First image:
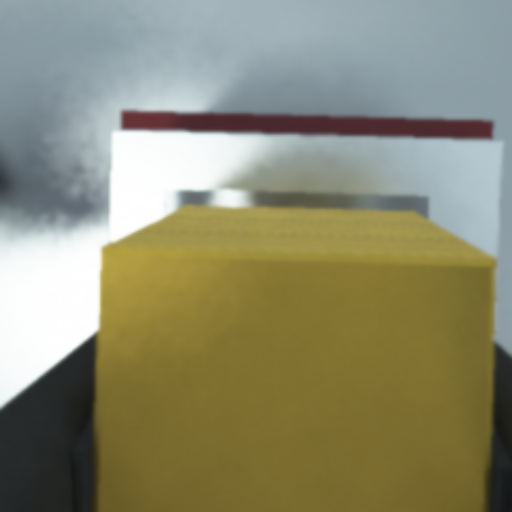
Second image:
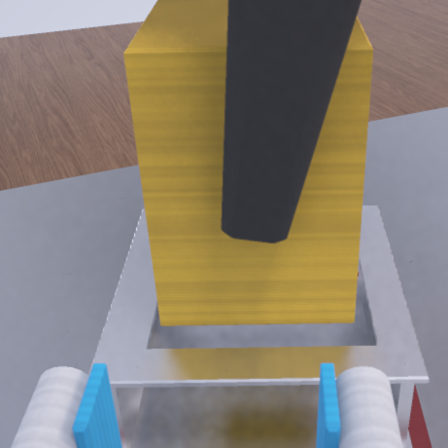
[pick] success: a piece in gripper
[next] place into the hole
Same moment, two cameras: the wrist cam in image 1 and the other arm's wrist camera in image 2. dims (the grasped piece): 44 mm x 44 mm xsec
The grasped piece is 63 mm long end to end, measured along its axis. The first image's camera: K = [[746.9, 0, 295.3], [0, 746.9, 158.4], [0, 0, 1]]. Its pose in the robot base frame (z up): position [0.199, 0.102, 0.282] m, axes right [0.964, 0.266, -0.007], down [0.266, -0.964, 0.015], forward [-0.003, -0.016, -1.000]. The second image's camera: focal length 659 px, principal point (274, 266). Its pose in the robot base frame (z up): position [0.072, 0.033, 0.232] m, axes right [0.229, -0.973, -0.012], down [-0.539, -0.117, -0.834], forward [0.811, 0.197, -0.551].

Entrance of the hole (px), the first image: (292, 324)
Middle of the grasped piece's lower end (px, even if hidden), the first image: (296, 321)
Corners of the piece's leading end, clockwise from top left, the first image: (190, 208), (409, 215), (402, 433), (184, 426)
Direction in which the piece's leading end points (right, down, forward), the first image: [0.01, -0.01, 1.00]
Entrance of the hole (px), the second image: (262, 280)
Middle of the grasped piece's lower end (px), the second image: (258, 272)
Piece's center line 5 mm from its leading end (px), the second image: (258, 256)
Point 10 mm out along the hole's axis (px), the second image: (262, 247)
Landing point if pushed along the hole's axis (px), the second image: (258, 279)
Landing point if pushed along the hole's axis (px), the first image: (296, 318)
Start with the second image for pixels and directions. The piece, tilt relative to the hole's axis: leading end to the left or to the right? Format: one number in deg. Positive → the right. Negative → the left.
0.0
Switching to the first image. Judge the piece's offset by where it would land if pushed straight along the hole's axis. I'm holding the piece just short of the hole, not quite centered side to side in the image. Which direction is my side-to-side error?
Rightward.
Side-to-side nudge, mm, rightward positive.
-0.8 mm
